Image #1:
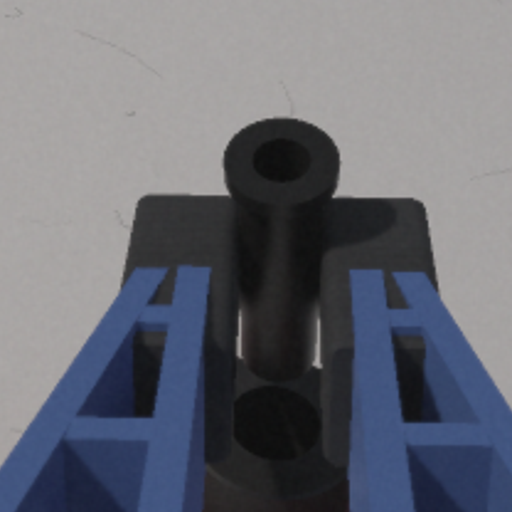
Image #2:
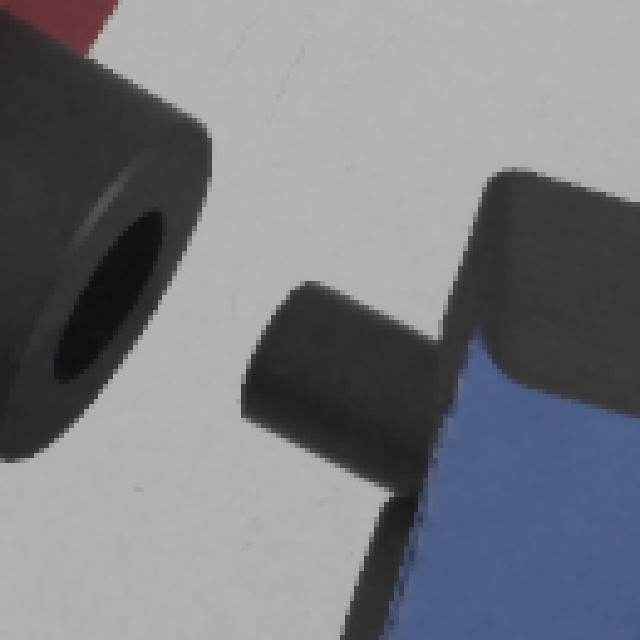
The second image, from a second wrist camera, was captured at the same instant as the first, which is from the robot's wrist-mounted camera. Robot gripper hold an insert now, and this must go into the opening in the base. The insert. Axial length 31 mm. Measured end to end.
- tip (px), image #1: [278, 350]
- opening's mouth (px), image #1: [274, 422]
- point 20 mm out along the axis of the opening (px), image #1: [299, 305]
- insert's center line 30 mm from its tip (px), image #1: [281, 167]
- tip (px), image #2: [282, 351]
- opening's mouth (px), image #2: [110, 296]
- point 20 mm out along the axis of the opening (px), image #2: [436, 488]
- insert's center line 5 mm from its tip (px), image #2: [363, 391]
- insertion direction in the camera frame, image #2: [-0.86, -0.50, 0.13]
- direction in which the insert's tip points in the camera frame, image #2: [-0.87, -0.43, 0.25]
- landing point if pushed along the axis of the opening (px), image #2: [139, 268]
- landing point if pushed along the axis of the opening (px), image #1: [268, 401]
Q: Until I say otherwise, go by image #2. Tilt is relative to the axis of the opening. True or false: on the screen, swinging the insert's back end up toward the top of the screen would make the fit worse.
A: True
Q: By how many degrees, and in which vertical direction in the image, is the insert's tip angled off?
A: 4° down
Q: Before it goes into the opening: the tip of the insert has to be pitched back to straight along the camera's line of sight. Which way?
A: Toward the lens
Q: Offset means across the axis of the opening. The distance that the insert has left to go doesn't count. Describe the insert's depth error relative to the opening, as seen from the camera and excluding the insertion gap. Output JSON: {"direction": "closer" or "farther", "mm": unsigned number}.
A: {"direction": "farther", "mm": 2}
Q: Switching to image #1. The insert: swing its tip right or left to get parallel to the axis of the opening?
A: left
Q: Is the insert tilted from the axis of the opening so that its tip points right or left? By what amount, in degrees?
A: right, 6°
